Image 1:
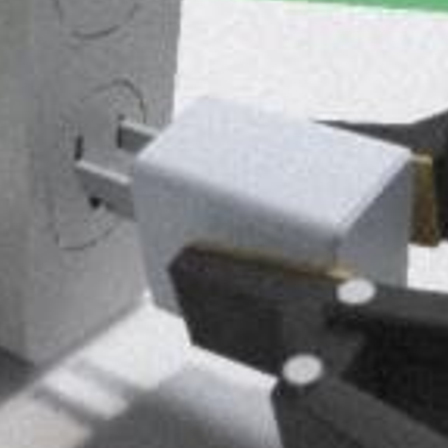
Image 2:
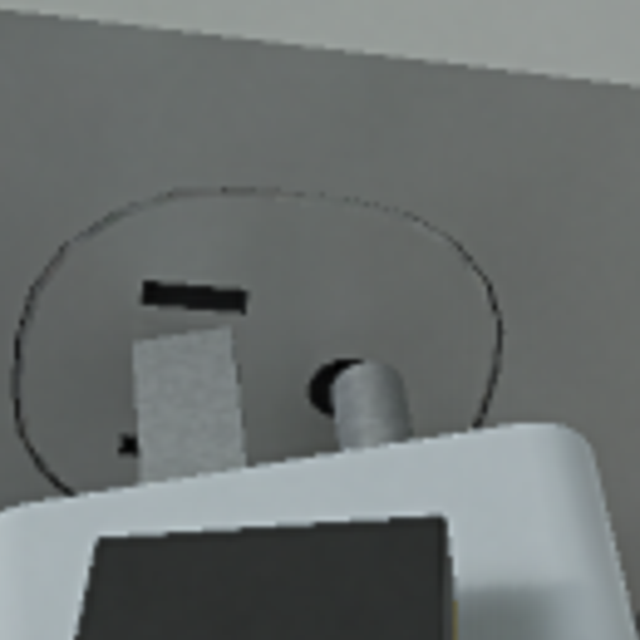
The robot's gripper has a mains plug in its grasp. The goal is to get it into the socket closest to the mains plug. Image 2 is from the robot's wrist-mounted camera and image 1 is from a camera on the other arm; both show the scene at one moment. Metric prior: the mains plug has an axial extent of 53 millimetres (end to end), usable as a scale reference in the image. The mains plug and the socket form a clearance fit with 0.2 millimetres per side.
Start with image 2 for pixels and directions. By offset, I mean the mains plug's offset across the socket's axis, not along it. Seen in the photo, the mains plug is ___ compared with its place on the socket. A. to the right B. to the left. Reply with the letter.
A
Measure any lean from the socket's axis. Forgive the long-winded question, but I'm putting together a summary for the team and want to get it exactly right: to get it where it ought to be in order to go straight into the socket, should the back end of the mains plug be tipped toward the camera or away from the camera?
Toward
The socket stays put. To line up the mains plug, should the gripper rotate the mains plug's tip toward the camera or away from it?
Rotate the tip 3° away from the camera.
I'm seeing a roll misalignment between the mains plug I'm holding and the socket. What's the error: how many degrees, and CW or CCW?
19° CCW
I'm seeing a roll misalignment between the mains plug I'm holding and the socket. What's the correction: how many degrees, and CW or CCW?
19° CW
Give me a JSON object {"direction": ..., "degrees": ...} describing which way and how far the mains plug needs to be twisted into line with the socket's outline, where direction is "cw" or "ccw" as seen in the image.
{"direction": "cw", "degrees": 19}
